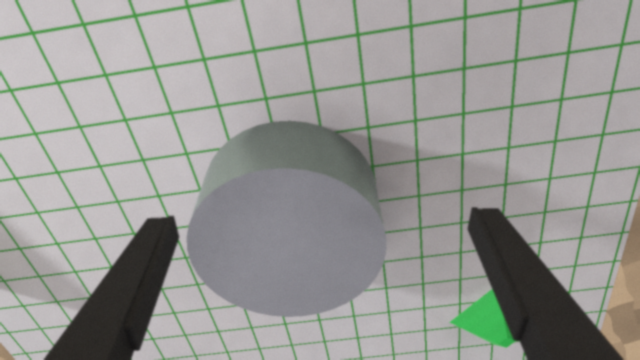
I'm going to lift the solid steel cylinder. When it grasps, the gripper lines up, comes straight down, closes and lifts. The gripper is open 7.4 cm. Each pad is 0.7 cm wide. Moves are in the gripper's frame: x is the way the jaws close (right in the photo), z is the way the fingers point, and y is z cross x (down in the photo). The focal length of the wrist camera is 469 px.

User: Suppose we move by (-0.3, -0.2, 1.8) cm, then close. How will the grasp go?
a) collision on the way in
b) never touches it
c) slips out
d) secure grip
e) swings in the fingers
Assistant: b
